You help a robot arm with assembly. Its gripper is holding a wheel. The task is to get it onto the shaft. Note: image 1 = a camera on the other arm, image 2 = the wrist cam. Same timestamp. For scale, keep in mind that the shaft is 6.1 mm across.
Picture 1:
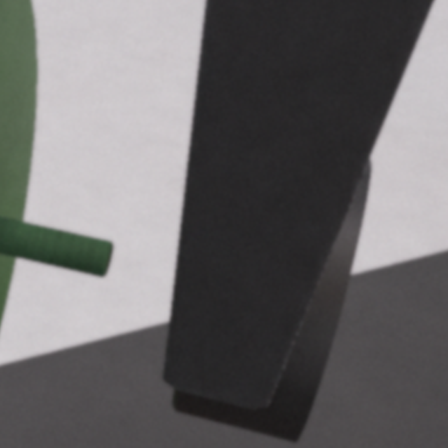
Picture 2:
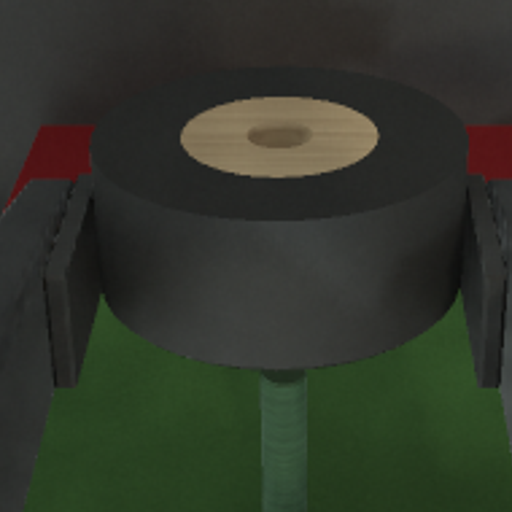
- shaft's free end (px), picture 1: (109,260)
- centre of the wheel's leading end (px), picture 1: (205,274)
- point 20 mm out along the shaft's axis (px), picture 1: (237,289)
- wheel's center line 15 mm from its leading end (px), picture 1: (305,296)
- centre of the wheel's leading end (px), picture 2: (281,275)
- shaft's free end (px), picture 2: (283,372)
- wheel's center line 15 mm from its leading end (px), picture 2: (280,164)
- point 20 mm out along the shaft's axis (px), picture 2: (281,233)
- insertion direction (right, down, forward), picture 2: [0.00, 0.88, 0.48]
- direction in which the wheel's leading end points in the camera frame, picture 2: [0.00, 0.88, 0.48]
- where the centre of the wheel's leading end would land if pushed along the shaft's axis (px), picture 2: (283,378)
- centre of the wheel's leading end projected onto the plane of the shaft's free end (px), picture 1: (111,252)
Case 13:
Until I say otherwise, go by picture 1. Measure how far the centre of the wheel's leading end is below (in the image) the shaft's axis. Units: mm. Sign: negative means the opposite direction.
-1
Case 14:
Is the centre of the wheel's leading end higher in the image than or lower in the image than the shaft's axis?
higher
